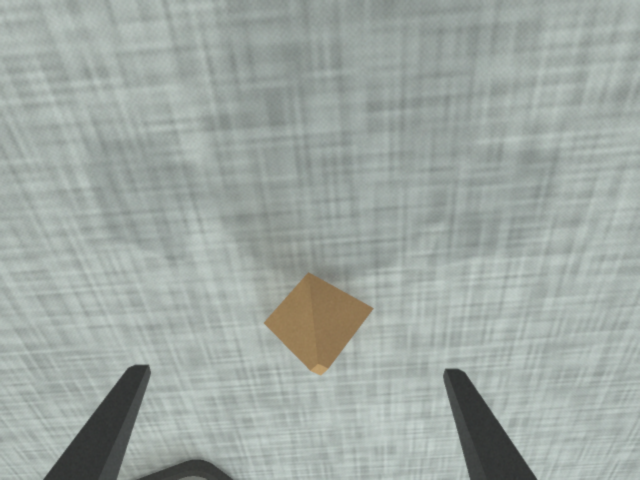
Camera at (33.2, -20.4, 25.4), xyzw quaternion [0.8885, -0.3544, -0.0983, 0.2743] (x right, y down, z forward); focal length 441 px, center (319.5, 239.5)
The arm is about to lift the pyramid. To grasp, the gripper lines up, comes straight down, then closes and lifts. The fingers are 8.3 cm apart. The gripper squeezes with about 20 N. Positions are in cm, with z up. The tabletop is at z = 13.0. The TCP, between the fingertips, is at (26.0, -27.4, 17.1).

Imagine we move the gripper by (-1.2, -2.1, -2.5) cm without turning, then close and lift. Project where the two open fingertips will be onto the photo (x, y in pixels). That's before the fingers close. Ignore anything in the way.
(201, 357) and (432, 360)

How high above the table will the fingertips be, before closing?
1.7 cm

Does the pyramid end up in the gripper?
No.

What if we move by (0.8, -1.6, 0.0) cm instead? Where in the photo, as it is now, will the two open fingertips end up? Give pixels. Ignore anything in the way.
(214, 381) and (498, 384)

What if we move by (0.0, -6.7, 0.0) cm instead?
(316, 461) and (552, 462)
